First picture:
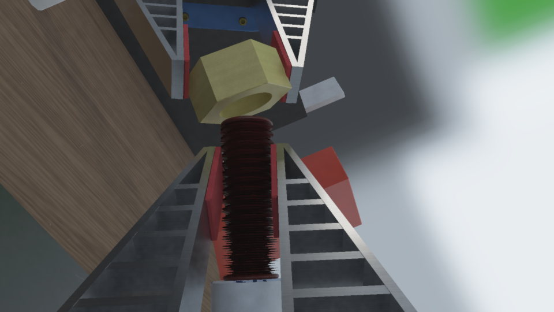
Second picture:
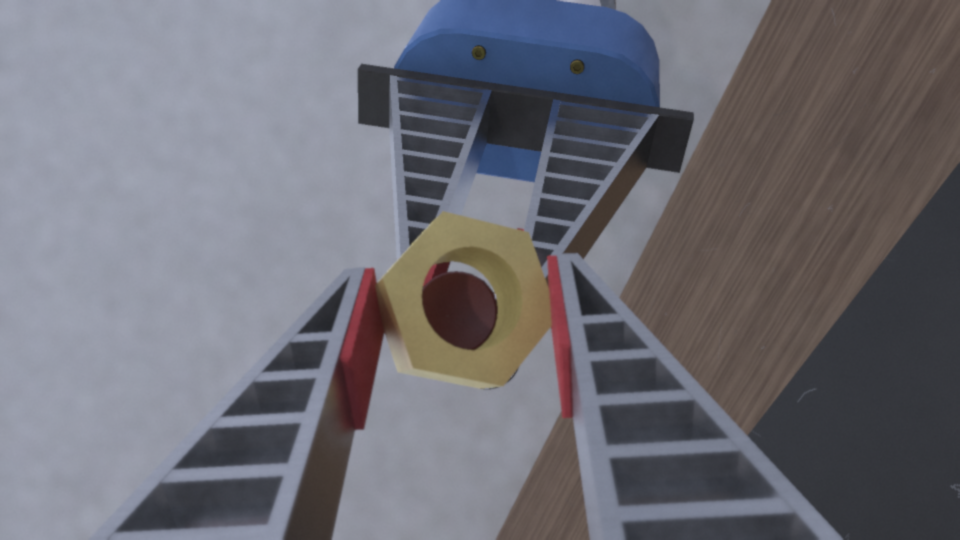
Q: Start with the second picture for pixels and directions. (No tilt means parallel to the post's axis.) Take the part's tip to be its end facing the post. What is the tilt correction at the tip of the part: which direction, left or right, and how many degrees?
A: Right, 19°

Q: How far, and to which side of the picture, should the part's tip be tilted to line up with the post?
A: 19° to the right

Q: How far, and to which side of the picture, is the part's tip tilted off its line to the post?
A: 19° to the left
